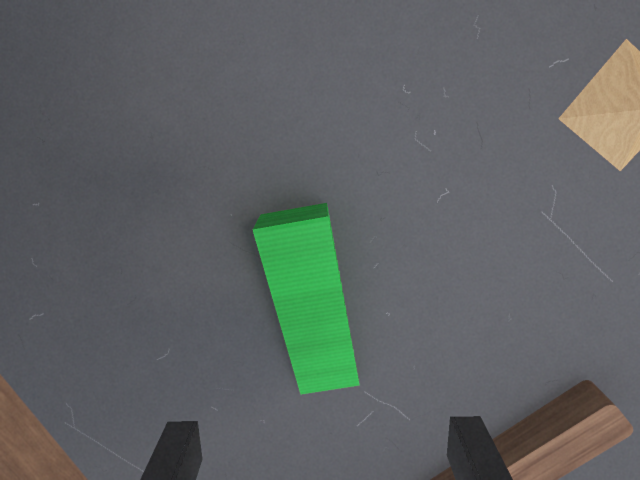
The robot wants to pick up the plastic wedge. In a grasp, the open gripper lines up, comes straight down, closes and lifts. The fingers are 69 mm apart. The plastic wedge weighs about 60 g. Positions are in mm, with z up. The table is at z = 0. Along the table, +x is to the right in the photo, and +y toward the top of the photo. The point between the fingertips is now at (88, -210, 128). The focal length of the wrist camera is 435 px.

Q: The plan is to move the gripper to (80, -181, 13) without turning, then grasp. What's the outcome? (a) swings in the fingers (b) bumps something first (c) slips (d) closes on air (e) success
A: e

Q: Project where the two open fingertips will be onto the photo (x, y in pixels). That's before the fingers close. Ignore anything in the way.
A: (240, 225) and (375, 223)

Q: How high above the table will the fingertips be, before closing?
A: 13 mm

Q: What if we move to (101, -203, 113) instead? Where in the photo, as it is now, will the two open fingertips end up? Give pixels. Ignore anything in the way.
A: (255, 383) and (479, 379)
